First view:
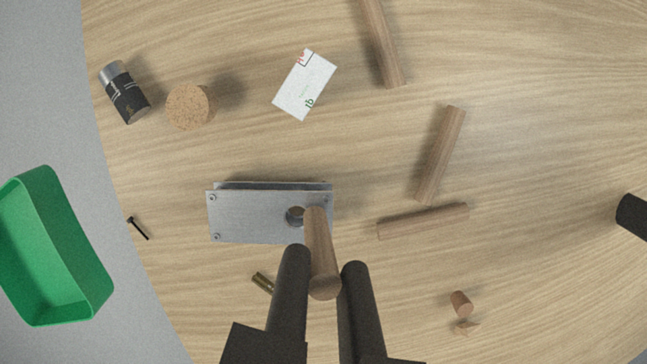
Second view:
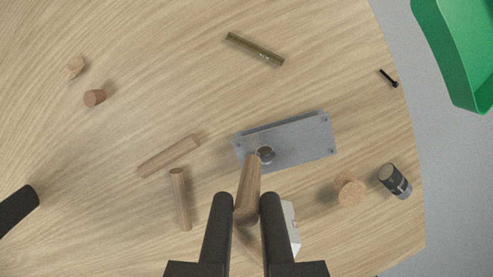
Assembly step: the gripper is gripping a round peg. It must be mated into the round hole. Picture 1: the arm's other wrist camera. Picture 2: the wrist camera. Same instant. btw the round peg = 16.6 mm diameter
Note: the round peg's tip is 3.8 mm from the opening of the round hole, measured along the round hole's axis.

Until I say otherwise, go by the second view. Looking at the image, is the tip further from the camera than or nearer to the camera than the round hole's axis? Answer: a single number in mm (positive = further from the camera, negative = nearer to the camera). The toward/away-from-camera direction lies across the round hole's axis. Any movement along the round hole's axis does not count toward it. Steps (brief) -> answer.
The second view: tip at (252, 162), round hole at (265, 154)
The first view: tip at (314, 216), round hole at (296, 217)
Let g be the gap along the axis, d the offset away from the second view's camera, and s the offset to the right in the second view
s ≈ -12.0 mm
In the second view it looks 5.6 mm out along the axis: 0.37 g + 0.93 d + 0.07 s = 5.6
In the first view it looks -1.9 mm out along the axis: 0.41 g - 0.91 d - 0.12 s = -1.9
Solving: g = 3.8 mm, d = 5.4 mm
Answer: 5.4

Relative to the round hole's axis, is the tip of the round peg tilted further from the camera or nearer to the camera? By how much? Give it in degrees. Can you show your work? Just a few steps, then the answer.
Tip at (252, 162)
50 mm back along its center line: (249, 190)
If it were straight, that would be at (252, 189)
The difference has a component of 0.6 px further from the camera
At about 1.17 px/mm, that's 0.6 / 1.17 = 0.5 mm
Its tail end leans asin(0.5 / 50) = 1° that way, so its tip points nearer to the camera
Answer: Nearer, 1°

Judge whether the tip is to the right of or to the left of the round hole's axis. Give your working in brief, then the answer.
Tip at (252, 162), round hole at (265, 154)
Gap along the axis ≈ 3.8 mm
Pushed straight in, it lands at (252, 160)
Its miss has a component of 12.9 px to the left
Scale that way ≈ 1.07 px/mm
Offset = 12.9 / 1.07 = 12.1 mm
Answer: Left

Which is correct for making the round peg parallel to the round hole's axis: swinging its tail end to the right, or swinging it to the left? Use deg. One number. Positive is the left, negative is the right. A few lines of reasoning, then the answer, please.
Tip at (252, 162)
50 mm back along its center line: (249, 190)
If it were straight, that would be at (252, 189)
The difference has a component of 3.0 px to the left
At about 1.36 px/mm, that's 3.0 / 1.36 = 2.2 mm
Its tail end leans asin(2.2 / 50) = 3° that way, so its tip points to the right
Answer: -3

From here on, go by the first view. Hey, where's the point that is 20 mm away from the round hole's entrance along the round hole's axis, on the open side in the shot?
(295, 229)

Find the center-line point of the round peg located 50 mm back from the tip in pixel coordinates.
(319, 252)

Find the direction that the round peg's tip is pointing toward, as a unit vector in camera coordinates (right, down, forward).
[-0.08, -0.30, 0.95]

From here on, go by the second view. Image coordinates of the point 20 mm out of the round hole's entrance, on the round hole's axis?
(266, 163)

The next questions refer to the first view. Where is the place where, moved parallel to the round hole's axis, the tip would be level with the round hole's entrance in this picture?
(314, 214)

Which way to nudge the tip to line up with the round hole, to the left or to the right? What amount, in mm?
Left, 12.9 mm

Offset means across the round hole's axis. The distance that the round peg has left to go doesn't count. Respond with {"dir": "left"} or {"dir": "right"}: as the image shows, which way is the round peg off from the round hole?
{"dir": "right"}
